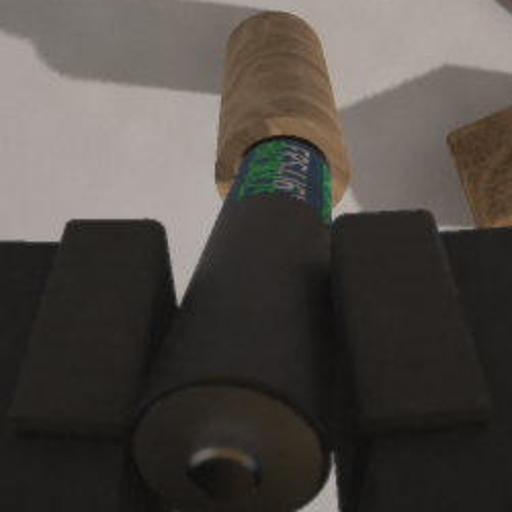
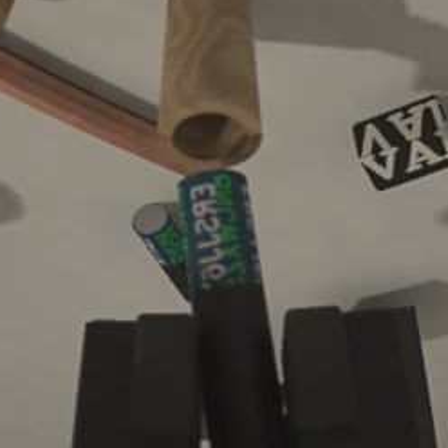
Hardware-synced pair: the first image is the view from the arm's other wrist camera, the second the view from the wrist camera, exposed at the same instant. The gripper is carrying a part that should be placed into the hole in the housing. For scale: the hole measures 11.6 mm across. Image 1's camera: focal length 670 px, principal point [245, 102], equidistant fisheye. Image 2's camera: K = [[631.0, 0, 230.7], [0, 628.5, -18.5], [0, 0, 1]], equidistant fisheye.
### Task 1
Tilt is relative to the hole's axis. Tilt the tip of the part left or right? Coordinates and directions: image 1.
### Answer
Left

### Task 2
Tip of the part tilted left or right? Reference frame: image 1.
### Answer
Right

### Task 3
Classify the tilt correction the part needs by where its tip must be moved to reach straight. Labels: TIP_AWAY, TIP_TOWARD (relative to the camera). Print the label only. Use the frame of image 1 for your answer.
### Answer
TIP_TOWARD

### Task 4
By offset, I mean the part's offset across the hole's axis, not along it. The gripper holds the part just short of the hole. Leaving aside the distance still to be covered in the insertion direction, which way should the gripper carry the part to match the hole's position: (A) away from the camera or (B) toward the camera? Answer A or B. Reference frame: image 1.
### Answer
A

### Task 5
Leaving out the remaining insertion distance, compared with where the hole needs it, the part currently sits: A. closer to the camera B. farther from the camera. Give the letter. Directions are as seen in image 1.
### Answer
A
